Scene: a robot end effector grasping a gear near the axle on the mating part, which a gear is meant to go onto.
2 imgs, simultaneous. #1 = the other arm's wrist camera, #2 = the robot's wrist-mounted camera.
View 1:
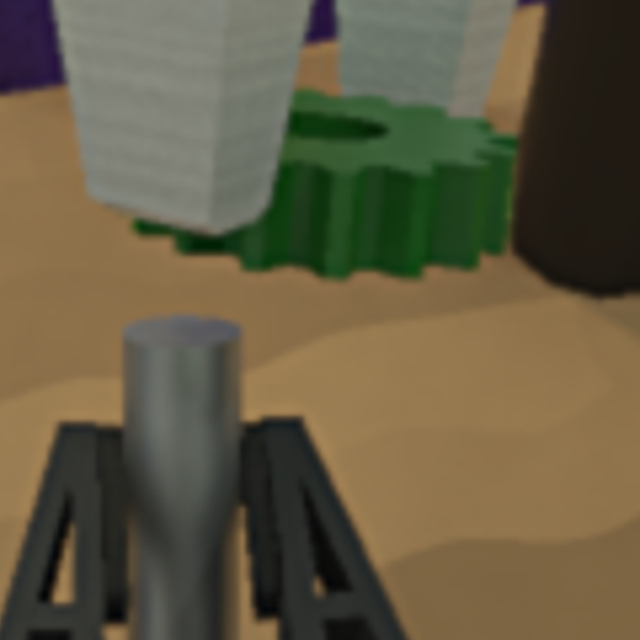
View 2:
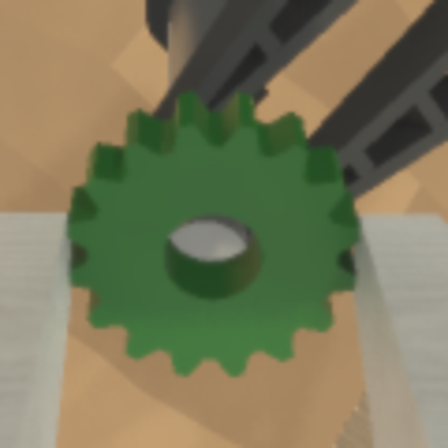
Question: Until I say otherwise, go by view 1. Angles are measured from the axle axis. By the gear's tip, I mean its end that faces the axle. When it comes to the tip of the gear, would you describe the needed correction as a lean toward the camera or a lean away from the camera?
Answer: Toward
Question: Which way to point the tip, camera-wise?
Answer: Toward the camera.
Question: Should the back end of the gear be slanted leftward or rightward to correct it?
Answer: It should be slanted leftward.
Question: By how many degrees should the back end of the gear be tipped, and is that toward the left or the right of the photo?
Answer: 5°, toward the left.
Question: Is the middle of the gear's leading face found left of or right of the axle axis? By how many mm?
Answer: Right, 11 mm
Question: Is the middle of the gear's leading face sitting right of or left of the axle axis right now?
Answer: Right
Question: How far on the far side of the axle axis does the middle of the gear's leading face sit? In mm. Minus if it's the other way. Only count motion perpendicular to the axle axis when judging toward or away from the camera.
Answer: -7
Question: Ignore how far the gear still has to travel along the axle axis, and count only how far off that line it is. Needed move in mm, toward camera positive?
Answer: -7 mm
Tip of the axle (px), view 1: (181, 331)
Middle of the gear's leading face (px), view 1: (315, 224)
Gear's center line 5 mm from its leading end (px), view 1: (321, 162)
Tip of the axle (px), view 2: (204, 256)
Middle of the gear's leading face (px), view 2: (212, 219)
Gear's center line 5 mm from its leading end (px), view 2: (212, 243)
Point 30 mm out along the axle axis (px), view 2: (207, 433)
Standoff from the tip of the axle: 10 mm
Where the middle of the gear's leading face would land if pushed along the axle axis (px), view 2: (210, 166)
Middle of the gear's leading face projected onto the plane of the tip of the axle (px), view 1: (314, 352)
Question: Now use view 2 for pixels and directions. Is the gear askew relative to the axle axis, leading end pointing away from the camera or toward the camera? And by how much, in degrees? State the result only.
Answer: Away, 6°
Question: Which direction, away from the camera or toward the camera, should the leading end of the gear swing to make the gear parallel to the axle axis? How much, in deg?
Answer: Toward, 6°
